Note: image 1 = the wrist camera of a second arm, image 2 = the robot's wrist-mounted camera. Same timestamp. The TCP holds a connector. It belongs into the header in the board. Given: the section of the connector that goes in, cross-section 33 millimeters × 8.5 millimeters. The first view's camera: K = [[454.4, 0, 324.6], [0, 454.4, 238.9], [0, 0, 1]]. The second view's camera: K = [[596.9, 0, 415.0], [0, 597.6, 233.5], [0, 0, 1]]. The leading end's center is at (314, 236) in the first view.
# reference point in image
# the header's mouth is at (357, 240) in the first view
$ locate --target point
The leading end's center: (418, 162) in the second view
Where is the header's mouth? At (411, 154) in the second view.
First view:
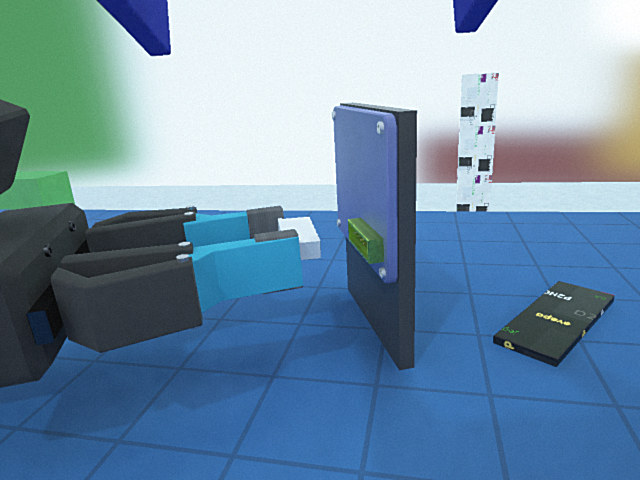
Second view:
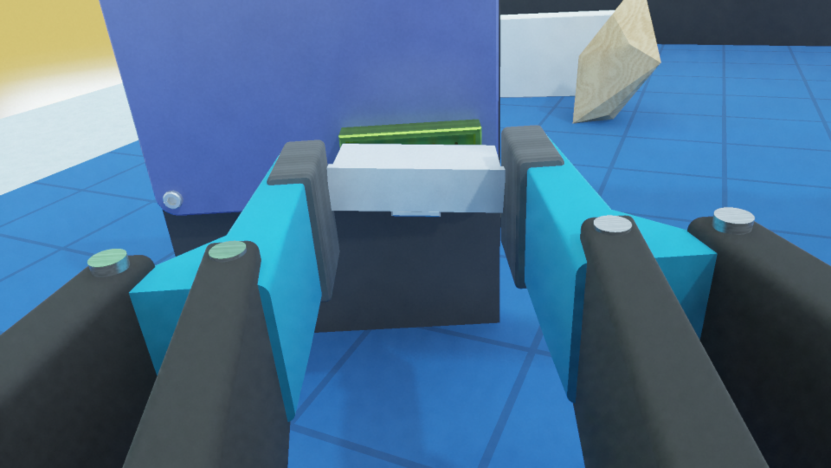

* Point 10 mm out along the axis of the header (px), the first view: (338, 242)
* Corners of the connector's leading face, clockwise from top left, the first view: (309, 216), (320, 240), (321, 257), (310, 232)
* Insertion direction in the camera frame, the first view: [0.97, -0.12, 0.19]
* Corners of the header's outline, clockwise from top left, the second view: (345, 141), (475, 133), (476, 166), (349, 173)
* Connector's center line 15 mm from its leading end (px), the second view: (416, 187)
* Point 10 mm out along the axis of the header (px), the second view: (411, 168)
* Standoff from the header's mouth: 22.0 mm
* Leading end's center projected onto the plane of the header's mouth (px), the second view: (417, 132)
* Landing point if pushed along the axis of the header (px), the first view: (358, 230)
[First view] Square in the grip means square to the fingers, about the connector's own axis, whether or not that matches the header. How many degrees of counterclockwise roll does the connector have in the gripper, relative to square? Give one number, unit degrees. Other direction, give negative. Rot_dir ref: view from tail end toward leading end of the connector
-4
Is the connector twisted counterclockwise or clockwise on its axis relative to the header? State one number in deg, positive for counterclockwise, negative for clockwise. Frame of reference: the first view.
-4
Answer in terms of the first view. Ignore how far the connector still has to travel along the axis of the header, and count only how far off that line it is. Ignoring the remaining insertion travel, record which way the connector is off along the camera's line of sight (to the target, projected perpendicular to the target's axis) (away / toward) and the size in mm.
Toward, 3.8 mm
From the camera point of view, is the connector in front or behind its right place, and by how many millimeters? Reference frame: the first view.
In front, 3.8 mm
